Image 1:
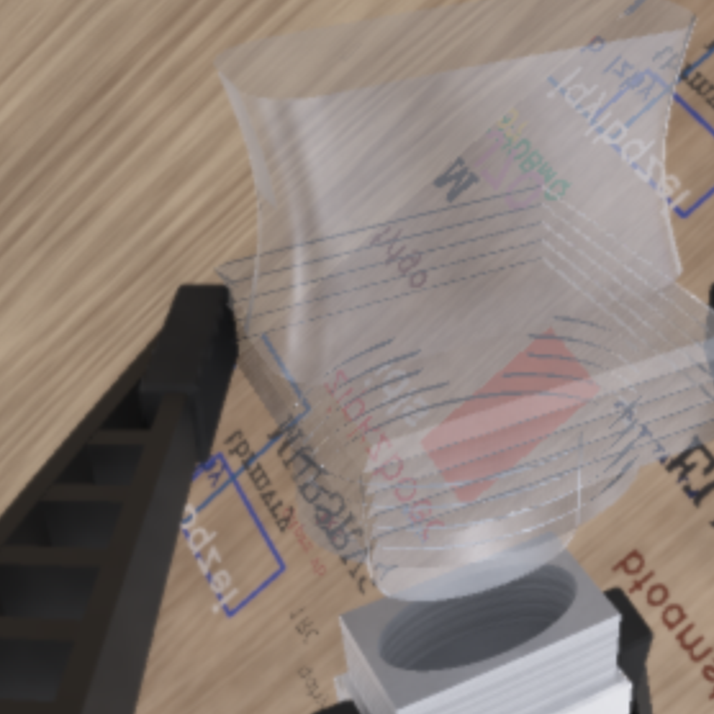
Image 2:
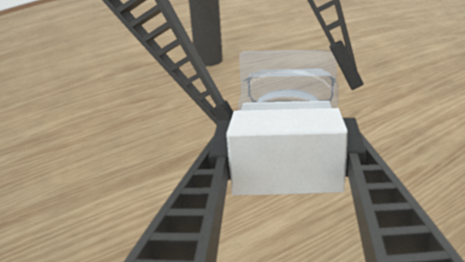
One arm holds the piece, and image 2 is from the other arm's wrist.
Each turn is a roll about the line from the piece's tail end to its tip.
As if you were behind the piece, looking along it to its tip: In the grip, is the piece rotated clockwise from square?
No

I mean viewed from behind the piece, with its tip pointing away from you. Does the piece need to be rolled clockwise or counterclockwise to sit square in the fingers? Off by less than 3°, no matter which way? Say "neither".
Clockwise

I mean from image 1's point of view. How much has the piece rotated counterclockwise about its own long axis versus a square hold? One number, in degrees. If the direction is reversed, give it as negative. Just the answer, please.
27

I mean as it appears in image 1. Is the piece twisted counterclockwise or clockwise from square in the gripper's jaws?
Counterclockwise
